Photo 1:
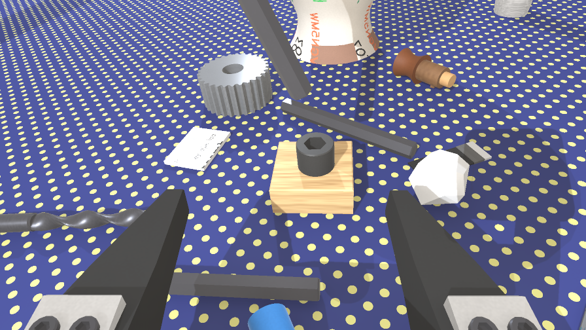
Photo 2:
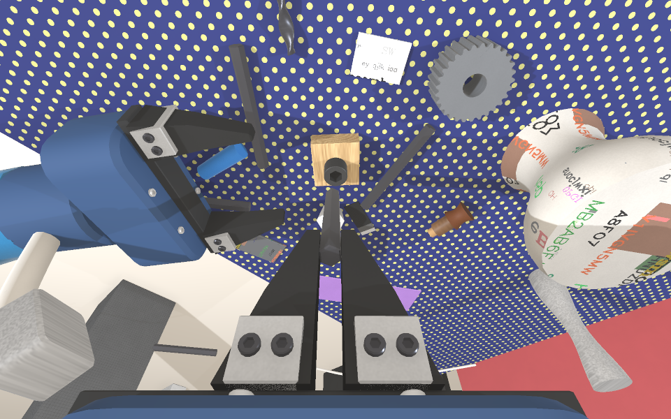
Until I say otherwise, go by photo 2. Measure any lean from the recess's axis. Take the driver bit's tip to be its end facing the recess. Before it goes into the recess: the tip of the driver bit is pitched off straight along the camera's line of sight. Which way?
Away from the lens

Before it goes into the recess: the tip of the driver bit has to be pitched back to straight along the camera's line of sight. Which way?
Toward the lens

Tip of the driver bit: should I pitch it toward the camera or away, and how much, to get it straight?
Toward, 21°

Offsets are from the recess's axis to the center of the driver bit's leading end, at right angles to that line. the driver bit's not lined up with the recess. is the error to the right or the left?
to the left

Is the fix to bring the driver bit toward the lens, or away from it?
Away from the lens, 3.4 mm.

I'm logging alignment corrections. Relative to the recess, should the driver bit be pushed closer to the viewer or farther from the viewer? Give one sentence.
It should be pushed farther from the viewer.
